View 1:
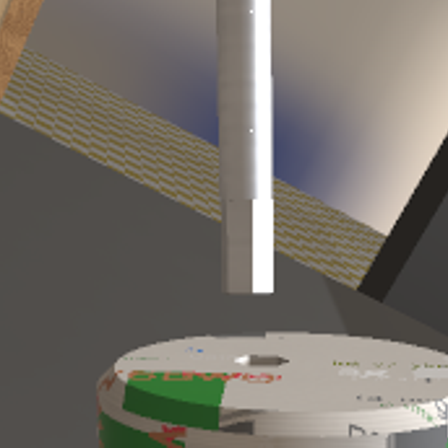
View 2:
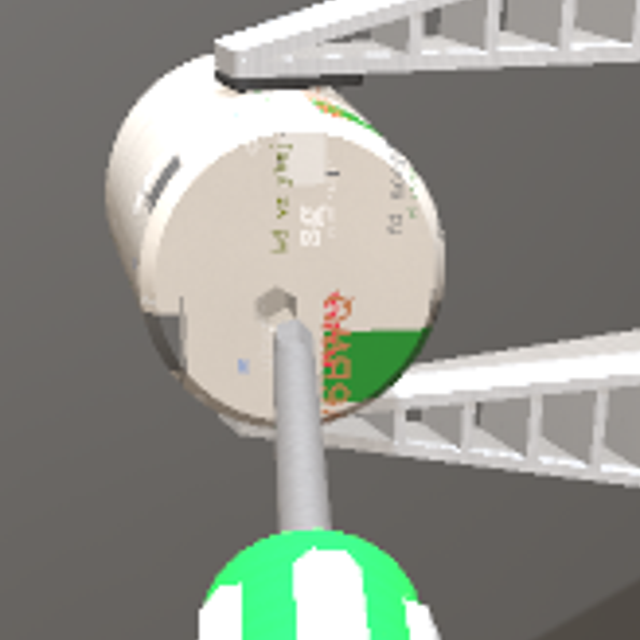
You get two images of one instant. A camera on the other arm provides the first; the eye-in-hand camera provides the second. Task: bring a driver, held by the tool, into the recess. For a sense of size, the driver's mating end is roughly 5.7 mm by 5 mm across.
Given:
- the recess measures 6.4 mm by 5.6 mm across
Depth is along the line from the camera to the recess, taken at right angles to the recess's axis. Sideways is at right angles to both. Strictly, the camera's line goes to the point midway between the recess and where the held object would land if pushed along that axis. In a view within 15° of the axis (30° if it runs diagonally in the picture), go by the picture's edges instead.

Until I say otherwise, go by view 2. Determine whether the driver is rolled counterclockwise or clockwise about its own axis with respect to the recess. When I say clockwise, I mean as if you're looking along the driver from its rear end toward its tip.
clockwise

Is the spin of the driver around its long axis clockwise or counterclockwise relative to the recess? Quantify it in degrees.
clockwise, 13°

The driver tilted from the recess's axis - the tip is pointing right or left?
right

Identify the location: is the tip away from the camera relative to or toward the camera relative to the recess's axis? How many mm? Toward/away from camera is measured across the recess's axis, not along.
away, 2.0 mm

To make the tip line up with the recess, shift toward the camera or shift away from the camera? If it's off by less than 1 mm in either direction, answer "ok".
toward
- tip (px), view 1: (247, 295)
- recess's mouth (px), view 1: (262, 360)
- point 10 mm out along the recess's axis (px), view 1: (263, 271)
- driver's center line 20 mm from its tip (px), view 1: (244, 104)
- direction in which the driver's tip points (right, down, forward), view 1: [0.00, 0.98, 0.19]
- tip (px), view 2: (292, 337)
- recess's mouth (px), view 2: (276, 309)
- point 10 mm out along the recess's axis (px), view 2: (288, 331)
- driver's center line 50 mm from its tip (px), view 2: (301, 481)
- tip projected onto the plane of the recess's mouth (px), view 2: (282, 321)
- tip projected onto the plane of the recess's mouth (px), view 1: (246, 362)
